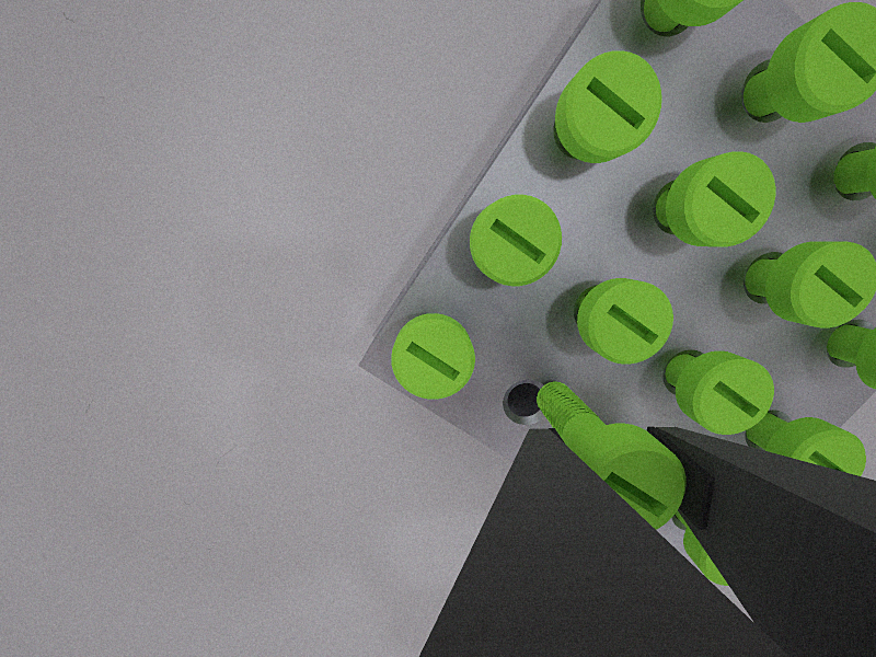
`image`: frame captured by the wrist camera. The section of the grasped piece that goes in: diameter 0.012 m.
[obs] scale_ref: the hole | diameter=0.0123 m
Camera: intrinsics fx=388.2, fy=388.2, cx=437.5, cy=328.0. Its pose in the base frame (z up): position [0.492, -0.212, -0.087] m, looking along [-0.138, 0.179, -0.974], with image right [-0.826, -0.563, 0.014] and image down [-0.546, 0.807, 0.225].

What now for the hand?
Swing the grasped piece's tail end 2° to the left, pivoting on its tip. Move the grasped piece 8.1 mm to the left and 2.6 mm toward the bottom of the picture. Then slide it straight in.
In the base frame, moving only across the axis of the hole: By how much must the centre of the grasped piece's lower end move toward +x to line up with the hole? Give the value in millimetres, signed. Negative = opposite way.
+5.3
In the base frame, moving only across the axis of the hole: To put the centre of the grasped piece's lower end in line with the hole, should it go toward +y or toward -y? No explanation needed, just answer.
+y
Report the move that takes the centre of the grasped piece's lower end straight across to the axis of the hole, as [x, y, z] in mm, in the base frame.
[5.3, 6.7, 0.0]
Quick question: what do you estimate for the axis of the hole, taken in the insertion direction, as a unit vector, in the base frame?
[0.00, 0.00, -1.00]
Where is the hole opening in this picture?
x=526, y=402
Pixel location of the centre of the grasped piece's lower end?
x=553, y=397
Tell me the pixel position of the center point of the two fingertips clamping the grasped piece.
x=598, y=447
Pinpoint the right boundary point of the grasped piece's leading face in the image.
x=570, y=397
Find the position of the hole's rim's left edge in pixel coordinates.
x=508, y=402
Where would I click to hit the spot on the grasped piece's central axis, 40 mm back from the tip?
x=613, y=468
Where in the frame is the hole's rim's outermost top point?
x=527, y=385
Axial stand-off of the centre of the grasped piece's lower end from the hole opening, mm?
2.2 mm
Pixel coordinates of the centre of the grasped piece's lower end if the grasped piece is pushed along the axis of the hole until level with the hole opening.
x=551, y=395
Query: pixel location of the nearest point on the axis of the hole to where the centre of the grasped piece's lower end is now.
x=528, y=405
